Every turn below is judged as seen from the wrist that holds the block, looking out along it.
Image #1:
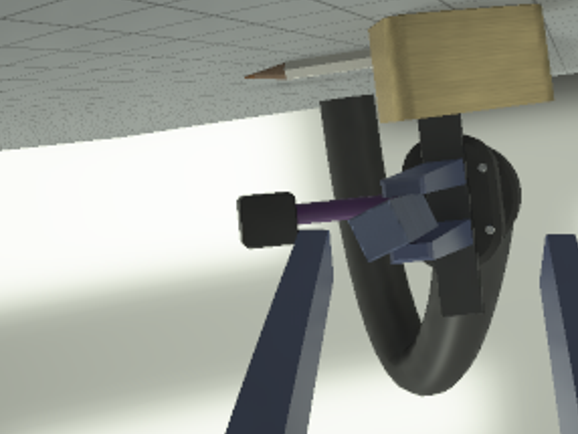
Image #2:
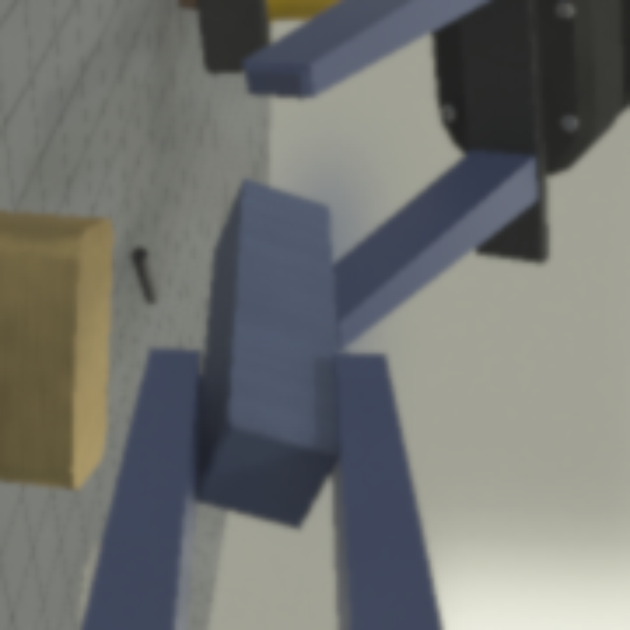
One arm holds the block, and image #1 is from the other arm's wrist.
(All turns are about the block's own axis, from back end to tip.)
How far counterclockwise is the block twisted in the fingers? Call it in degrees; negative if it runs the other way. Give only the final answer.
-19
